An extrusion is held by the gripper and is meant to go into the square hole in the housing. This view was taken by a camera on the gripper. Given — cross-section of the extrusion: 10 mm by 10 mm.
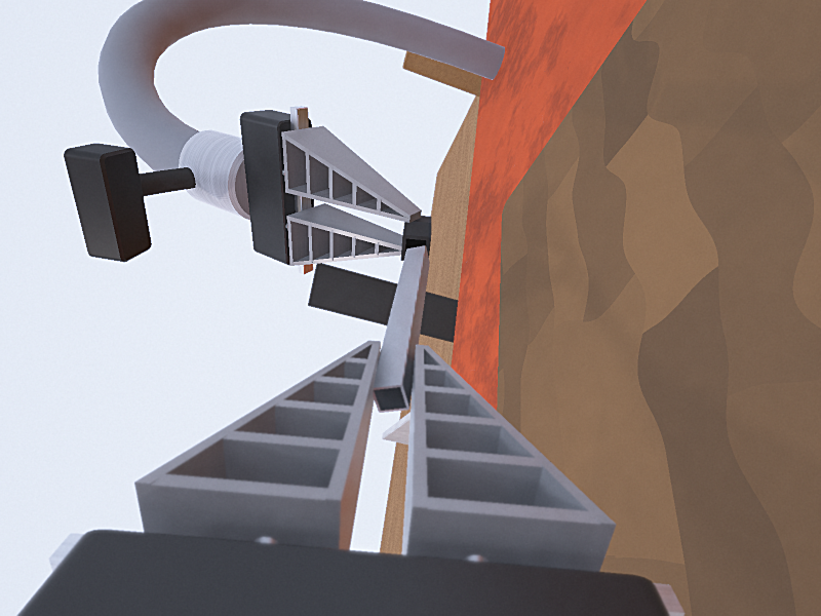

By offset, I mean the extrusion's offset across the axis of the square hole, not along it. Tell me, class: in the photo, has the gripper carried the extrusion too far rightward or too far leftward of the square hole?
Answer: It has carried it too far rightward.
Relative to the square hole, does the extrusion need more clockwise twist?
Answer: Yes.
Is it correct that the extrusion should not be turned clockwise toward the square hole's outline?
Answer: No
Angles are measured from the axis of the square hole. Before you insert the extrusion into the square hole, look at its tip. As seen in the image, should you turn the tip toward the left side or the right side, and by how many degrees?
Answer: The left side, 3 degrees
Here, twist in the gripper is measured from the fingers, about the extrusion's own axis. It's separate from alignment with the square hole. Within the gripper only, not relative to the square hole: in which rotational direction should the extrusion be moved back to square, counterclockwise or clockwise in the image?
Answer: Clockwise
